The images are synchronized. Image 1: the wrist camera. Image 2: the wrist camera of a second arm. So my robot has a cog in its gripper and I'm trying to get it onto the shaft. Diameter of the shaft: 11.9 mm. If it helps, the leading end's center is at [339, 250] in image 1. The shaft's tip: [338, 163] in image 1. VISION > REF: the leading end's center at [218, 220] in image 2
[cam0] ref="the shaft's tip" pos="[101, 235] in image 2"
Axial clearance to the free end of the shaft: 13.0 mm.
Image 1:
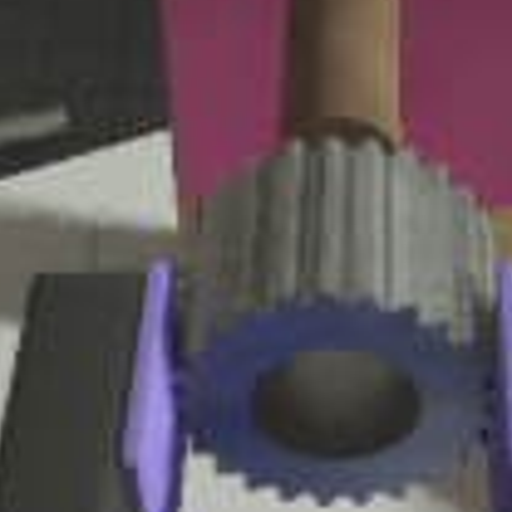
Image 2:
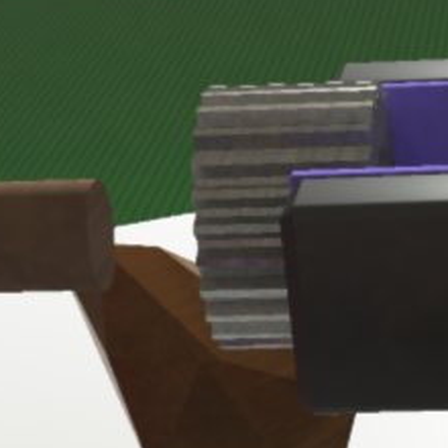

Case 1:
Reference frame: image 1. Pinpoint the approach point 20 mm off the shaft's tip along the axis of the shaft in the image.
[333, 315]

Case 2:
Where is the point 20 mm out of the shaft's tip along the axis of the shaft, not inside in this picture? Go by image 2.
[282, 230]

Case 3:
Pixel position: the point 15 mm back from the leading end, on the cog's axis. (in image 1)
[336, 376]

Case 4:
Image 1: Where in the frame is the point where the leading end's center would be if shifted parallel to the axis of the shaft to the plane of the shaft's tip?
[342, 154]

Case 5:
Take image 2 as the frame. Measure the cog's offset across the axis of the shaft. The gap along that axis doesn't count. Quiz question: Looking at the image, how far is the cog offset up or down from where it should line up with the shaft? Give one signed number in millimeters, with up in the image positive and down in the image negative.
+1.2 mm

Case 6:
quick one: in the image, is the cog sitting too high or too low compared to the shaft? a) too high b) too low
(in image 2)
a

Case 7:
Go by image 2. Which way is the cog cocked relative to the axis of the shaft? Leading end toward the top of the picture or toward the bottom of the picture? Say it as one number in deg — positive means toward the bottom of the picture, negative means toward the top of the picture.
0

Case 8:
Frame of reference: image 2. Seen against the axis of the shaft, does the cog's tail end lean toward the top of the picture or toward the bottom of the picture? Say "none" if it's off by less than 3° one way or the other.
none

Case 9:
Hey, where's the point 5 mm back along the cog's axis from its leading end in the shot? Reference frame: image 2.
[263, 219]

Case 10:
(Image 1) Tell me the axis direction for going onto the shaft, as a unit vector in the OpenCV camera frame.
[0.00, -0.70, 0.71]

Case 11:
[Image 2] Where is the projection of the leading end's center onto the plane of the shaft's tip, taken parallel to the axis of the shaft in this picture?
[100, 223]
